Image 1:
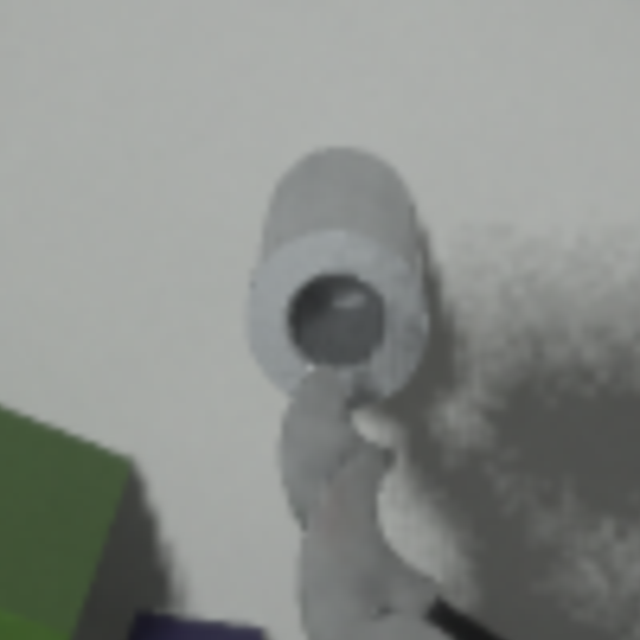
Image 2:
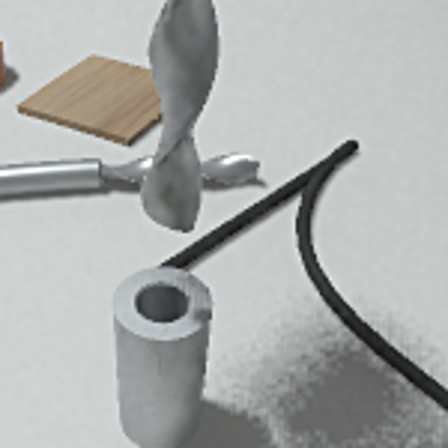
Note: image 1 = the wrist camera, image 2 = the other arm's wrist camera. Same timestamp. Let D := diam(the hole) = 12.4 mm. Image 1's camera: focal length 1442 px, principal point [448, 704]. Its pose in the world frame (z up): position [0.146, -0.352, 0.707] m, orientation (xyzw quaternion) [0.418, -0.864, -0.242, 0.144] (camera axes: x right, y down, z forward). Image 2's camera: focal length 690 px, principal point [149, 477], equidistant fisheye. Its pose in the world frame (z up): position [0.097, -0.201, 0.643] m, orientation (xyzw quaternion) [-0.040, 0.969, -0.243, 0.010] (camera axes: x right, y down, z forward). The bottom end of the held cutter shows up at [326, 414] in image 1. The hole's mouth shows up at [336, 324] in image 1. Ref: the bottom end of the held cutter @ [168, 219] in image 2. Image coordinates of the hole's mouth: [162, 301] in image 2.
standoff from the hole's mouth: 27.0 mm
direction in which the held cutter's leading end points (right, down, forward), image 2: [-0.05, 0.55, 0.83]
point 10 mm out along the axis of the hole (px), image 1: [335, 349]
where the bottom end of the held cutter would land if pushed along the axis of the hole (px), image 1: [331, 337]
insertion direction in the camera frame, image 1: [-0.05, -0.54, 0.84]
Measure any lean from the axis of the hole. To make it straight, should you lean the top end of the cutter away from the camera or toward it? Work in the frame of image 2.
toward
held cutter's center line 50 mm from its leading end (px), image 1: [373, 617]
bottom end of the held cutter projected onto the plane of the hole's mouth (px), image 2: [166, 307]
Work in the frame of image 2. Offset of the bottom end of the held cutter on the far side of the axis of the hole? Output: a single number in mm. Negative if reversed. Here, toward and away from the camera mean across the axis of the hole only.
-1.7
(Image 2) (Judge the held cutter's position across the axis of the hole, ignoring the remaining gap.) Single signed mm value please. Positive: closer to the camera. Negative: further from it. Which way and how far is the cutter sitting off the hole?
1.7
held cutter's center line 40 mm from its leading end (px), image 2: [185, 36]
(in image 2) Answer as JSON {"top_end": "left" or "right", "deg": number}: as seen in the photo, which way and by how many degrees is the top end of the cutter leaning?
{"top_end": "right", "deg": 3}
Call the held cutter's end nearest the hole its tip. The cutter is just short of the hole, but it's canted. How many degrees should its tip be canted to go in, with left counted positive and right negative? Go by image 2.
-3°
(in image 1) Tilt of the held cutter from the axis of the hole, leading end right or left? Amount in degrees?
left, 6°
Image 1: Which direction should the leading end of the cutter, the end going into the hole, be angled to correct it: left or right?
right
